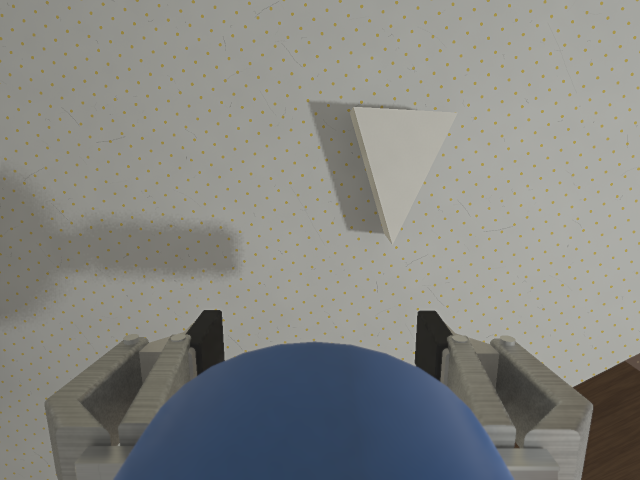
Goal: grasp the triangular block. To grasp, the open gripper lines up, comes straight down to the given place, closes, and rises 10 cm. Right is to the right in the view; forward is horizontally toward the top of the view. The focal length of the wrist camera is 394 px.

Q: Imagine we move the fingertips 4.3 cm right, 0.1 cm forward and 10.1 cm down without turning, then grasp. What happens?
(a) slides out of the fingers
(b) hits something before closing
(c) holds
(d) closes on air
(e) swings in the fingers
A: d

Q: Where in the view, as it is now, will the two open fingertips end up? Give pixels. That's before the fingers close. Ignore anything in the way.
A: [330, 263] and [447, 263]

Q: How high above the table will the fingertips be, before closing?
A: 1.3 cm
